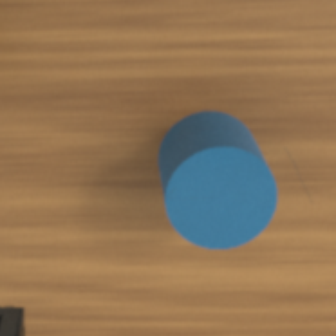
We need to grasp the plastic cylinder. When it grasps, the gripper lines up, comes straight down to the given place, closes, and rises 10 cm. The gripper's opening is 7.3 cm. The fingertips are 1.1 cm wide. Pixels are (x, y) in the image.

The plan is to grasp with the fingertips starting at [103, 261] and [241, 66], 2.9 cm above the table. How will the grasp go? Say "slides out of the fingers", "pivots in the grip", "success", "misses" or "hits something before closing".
slides out of the fingers
